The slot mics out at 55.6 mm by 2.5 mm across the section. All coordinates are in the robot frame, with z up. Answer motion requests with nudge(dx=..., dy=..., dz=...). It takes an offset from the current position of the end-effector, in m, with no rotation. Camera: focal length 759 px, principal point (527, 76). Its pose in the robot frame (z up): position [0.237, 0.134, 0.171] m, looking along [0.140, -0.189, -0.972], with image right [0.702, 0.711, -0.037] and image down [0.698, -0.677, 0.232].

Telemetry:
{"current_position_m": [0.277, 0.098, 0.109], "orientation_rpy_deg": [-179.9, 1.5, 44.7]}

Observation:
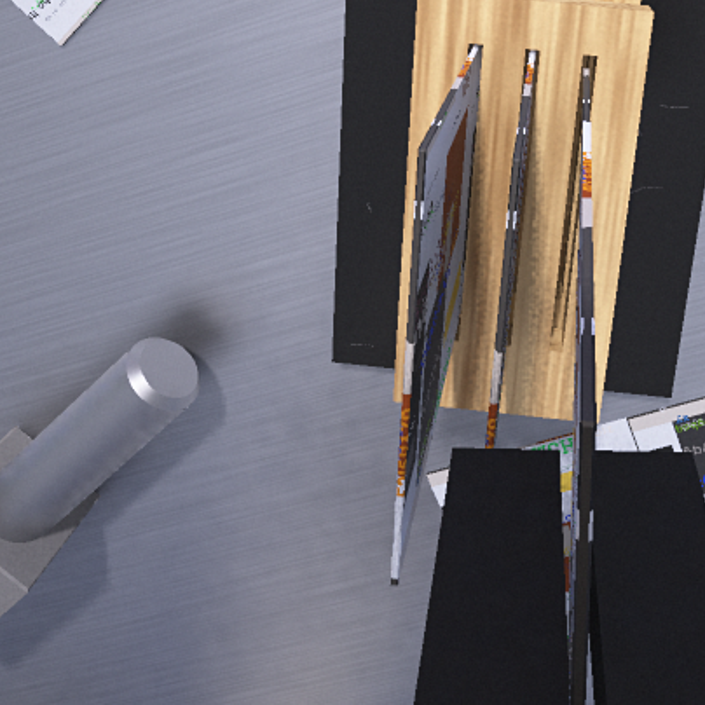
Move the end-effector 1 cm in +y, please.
nudge(dx=0.000, dy=0.010, dz=0.000)
